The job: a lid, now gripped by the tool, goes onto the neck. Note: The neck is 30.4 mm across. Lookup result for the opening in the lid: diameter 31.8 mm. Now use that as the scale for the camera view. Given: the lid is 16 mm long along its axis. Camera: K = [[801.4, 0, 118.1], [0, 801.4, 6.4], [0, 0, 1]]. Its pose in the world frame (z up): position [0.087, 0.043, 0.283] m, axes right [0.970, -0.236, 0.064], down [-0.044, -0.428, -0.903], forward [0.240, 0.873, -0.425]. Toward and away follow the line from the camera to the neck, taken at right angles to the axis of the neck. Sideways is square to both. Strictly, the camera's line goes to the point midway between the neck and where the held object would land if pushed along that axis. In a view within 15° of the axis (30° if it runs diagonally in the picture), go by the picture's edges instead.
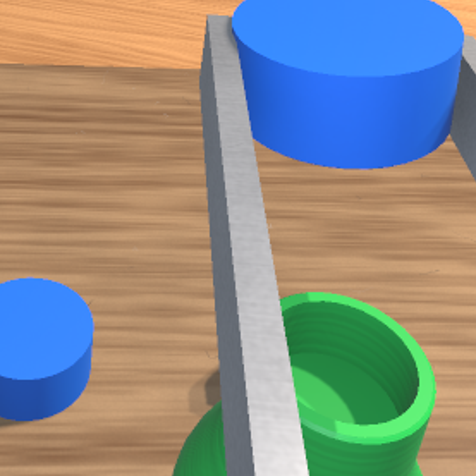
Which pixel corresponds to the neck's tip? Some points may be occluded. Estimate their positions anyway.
[341, 357]

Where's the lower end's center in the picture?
[337, 107]

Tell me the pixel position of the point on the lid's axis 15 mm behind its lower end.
[343, 28]

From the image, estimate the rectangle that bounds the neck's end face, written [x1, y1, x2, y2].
[253, 292, 432, 437]

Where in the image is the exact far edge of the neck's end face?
[352, 298]

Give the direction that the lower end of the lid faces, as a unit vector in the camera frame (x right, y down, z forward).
[0.05, 0.91, 0.41]

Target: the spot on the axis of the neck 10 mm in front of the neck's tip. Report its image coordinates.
[352, 313]

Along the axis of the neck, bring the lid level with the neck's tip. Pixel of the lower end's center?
[303, 267]

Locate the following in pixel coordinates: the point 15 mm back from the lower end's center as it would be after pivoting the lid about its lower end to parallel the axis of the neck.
[354, 29]

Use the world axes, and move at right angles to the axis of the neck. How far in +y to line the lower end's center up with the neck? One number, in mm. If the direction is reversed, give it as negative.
-20.7

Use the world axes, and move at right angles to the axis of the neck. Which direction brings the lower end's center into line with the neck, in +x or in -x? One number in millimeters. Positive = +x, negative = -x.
-3.1

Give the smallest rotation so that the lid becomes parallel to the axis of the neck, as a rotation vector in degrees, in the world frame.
[3, 6, 0]

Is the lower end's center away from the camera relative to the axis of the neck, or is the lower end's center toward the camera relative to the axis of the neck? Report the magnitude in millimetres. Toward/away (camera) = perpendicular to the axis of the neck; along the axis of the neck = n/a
Away, 18.6 mm

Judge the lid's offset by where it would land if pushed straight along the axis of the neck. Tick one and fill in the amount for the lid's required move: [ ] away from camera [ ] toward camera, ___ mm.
Toward camera, 18.6 mm

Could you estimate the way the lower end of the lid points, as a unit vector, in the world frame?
[0.10, -0.05, -0.99]

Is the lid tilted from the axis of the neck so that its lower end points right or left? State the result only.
Right

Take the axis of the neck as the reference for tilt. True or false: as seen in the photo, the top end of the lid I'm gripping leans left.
True

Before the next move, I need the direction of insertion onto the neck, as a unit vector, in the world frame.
[0.00, 0.00, -1.00]
